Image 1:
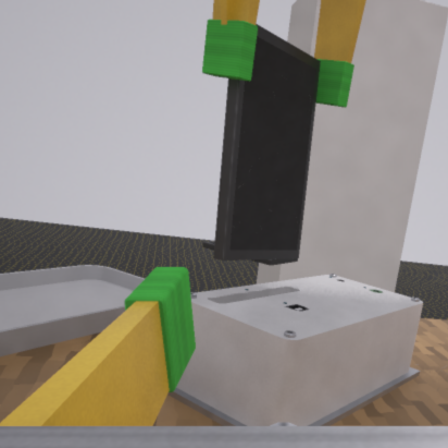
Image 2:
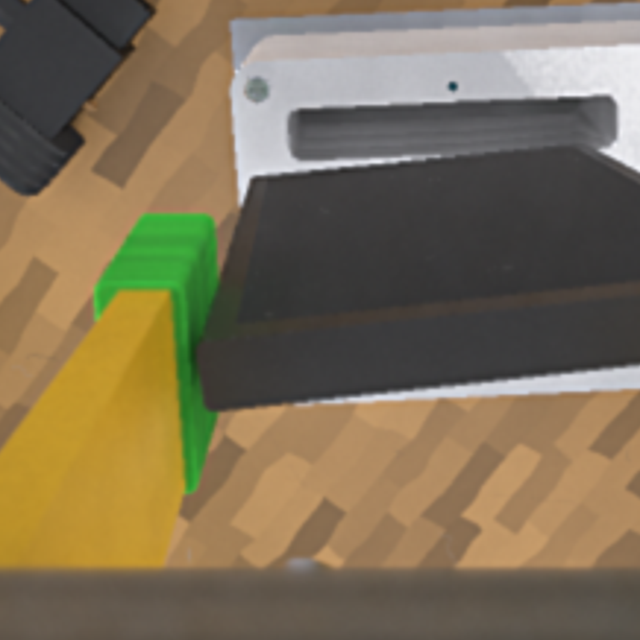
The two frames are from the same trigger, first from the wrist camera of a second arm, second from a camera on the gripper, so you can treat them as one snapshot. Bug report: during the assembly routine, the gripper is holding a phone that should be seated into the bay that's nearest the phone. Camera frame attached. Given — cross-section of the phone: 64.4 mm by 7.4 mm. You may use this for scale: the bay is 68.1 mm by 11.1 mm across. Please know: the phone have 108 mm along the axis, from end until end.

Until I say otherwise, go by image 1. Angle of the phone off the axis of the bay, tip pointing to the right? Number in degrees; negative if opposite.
2
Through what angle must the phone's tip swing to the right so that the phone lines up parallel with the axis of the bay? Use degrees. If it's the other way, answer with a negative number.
-2
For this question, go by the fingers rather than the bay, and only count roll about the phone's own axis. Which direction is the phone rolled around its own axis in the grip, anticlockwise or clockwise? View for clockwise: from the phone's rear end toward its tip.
anticlockwise
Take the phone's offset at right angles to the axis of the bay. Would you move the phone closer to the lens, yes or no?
No
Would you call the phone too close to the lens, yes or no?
Yes
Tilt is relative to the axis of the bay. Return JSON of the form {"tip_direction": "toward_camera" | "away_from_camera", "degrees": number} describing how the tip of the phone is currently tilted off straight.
{"tip_direction": "toward_camera", "degrees": 5}
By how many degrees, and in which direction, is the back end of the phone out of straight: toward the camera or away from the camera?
5°, away from the camera
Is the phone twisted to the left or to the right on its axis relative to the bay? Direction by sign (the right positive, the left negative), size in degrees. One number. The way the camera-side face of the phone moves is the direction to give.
3
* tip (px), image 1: [260, 258]
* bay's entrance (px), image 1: [258, 293]
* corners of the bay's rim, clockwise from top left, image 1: [205, 298], [288, 285], [302, 290], [220, 304]
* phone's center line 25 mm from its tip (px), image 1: [264, 211]
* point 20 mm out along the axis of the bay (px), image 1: [262, 258]
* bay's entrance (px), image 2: [453, 128]
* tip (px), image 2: [421, 178]
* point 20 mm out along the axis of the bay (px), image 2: [462, 148]
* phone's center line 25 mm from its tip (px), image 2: [435, 200]
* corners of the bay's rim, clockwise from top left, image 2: [286, 109], [618, 94], [617, 148], [290, 162]
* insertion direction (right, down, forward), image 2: [-0.03, -0.31, 0.95]
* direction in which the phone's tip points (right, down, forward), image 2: [-0.07, -0.23, 0.97]
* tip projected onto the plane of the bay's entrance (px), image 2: [415, 154]
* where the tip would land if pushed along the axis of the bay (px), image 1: [254, 297]
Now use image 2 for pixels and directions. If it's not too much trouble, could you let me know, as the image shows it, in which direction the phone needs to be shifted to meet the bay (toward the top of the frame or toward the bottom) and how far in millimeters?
Toward the top of the frame, 5 mm
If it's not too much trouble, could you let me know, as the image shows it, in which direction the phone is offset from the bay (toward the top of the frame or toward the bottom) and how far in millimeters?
Toward the bottom of the frame, 5 mm
